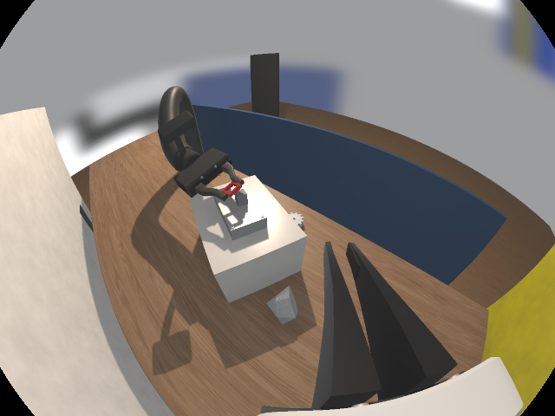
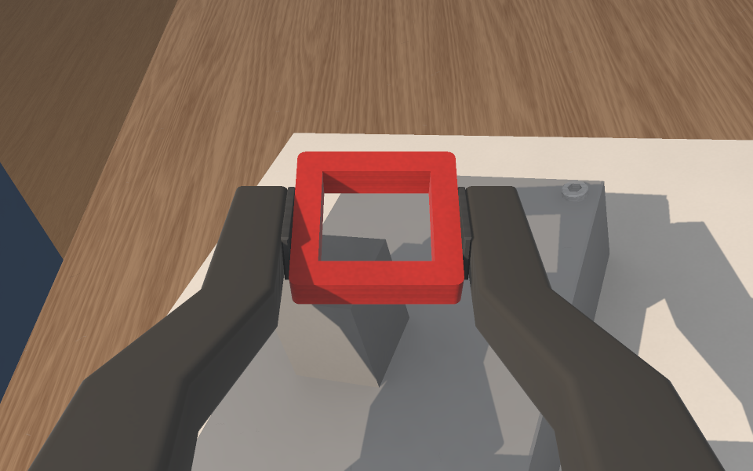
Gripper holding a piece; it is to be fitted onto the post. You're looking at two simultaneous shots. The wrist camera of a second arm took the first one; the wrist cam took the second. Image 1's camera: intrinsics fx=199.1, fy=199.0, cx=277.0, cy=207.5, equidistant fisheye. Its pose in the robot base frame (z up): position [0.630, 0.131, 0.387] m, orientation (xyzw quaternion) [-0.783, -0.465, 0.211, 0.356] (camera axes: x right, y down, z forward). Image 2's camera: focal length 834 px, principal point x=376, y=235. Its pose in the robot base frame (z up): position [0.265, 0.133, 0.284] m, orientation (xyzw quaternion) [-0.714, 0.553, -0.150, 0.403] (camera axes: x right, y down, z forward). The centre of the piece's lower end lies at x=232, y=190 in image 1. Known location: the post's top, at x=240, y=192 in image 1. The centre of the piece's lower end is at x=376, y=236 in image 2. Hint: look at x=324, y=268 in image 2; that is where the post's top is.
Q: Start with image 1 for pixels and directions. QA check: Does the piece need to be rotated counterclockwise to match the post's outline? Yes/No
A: No
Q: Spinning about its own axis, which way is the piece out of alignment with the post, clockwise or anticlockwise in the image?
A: It's out anticlockwise.
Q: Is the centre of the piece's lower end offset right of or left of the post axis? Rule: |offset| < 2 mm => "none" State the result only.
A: left
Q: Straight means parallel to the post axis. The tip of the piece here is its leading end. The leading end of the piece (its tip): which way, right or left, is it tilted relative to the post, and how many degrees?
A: Right, 19°
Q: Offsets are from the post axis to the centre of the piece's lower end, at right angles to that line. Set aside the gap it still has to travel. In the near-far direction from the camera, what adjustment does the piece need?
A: Move it farther from the camera.
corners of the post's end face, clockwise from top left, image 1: x=233, y=191, x=243, y=188, x=247, y=193, x=237, y=197
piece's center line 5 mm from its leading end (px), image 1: x=231, y=188
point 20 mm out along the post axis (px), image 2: x=292, y=185
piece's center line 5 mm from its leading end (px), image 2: x=376, y=218
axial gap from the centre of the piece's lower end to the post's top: 10 mm
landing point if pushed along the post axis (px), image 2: x=388, y=275
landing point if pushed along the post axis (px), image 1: x=233, y=194
